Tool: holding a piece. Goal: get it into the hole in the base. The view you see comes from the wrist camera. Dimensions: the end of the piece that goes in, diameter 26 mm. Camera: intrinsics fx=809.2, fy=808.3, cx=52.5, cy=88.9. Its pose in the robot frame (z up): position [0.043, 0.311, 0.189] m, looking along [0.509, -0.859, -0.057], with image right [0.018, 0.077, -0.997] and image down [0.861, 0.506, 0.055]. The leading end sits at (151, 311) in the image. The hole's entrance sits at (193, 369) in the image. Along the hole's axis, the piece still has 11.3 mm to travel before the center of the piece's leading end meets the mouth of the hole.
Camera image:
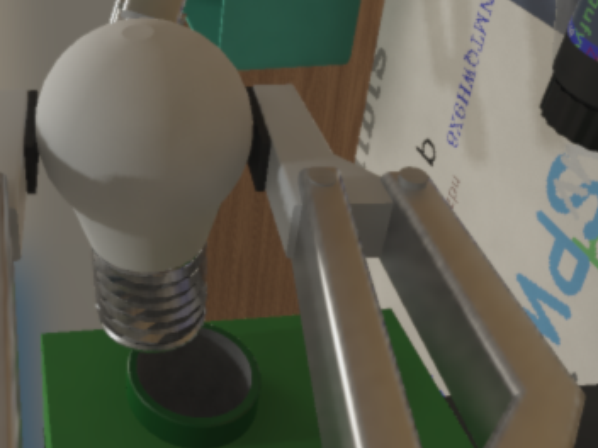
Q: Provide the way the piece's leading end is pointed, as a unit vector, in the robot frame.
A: [1.00, -0.02, -0.08]
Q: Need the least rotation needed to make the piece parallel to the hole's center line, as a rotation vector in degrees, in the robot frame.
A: [0, -5, 1]
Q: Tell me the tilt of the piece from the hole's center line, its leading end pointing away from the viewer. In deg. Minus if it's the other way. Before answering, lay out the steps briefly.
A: If it were straight, the piece would be seen about 44° from end-on
It's seen about 42° from end-on
Its back end leans 44 - 42 = 2° toward the viewer, so its leading end points away from the viewer
Final answer: 2
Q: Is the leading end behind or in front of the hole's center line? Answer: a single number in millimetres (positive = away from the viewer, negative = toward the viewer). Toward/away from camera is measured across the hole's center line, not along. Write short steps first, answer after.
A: Leading end at (151, 311), hole at (193, 369)
Gap along the axis ≈ 11.3 mm
Pushed straight in, it lands at (149, 345)
Its miss has a component of 17.6 px away from the viewer
Scale that way ≈ 3.29 px/mm
Offset = 17.6 / 3.29 = 5.3 mm
Final answer: 5.3
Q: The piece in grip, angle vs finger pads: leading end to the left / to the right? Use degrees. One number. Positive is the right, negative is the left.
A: 3
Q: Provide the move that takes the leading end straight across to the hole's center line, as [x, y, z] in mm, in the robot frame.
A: [0.0, 8.0, -9.0]
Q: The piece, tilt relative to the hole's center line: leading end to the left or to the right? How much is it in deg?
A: 4° right
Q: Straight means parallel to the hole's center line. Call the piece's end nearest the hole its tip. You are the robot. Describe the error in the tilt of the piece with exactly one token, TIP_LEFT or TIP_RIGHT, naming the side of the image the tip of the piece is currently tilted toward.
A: TIP_RIGHT
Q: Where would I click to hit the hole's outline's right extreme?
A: (251, 377)
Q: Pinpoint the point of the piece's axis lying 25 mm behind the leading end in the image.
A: (147, 232)
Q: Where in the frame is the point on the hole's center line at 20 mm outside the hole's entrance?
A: (199, 307)
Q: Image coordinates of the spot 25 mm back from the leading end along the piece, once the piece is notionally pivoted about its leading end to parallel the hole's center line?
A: (156, 230)
